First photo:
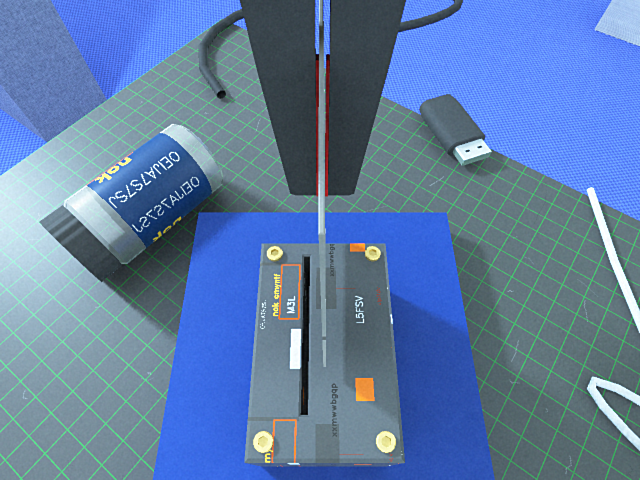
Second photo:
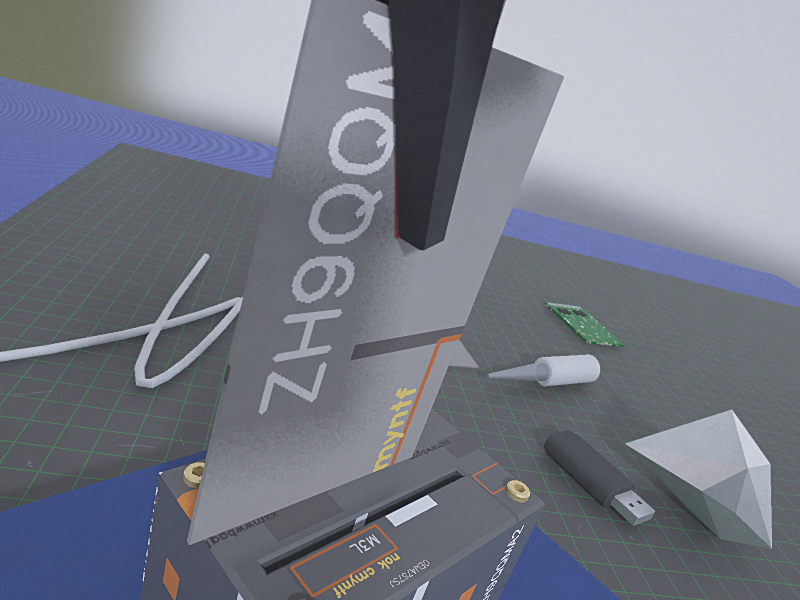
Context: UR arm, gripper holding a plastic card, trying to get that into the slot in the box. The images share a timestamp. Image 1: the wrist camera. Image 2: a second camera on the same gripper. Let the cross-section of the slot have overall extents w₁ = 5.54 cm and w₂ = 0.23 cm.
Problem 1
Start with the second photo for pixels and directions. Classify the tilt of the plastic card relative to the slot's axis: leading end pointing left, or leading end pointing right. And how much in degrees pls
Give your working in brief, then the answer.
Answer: Leading end at [317, 493]
50 mm back along its center line: [393, 265]
If it were straight, that would be at [384, 263]
The difference has a component of 8.2 px right
At about 6.08 px/mm, that's 8.2 / 6.08 = 1.3 mm
Its top leans asin(1.3 / 50) = 1° that way, so its leading end points left
Answer: Left, 1 degree

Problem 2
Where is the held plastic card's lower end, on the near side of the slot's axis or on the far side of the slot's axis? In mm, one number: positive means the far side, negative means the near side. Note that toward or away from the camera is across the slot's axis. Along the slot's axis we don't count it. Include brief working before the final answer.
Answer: The second photo: leading end at [317, 493], slot at [378, 511]
The first photo: leading end at [324, 286], slot at [305, 327]
Let g be the gap along the axis, d the offset away from the second photo's camera, and s the offset to the right in the second photo
s ≈ -12.8 mm
In the second photo it looks -0.9 mm out along the axis: 0.74 g + 0.67 d + 0.04 s = -0.9
In the first photo it looks 13.0 mm out along the axis: 0.31 g - 0.81 d - 0.5 s = 13.0
Solving: g = 5.1 mm, d = -6.2 mm
Answer: -6.2

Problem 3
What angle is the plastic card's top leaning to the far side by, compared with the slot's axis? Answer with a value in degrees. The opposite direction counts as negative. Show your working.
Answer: If it were straight, the plastic card would be seen about 48° from end-on
It's seen about 48° from end-on
Its top leans 48 - 48 = 0°
Answer: 0

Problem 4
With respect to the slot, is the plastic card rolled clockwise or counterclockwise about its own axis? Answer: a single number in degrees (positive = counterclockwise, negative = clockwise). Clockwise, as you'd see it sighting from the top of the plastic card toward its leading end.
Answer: 0
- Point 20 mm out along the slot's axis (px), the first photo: [303, 306]
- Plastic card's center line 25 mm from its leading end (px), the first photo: [323, 254]
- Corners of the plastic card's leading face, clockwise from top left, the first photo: [322, 223], [325, 223], [326, 362], [323, 362]
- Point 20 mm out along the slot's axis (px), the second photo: [404, 435]
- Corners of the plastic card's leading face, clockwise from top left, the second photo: [194, 539], [404, 456], [407, 459], [196, 542]
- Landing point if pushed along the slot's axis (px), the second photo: [311, 512]
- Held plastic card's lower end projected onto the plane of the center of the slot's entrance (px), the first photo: [324, 292]

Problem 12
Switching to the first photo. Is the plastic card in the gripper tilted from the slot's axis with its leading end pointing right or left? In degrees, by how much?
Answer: Right, 1 degree

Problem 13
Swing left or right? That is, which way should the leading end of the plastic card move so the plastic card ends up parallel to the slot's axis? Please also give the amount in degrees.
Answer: Left, 1 degree
